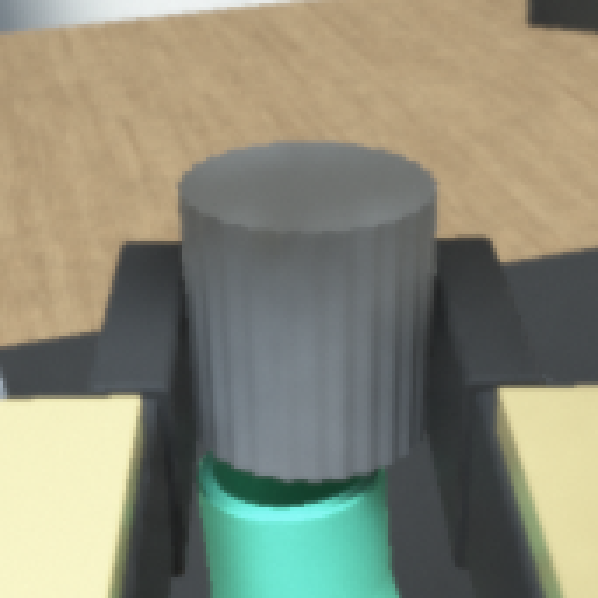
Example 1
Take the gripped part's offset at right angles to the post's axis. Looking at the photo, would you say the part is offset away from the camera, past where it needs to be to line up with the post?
Yes
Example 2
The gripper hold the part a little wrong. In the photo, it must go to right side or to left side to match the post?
Left side
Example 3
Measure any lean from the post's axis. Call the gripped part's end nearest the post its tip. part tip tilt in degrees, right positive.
-3
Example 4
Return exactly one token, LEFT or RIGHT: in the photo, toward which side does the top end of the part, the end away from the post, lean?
RIGHT
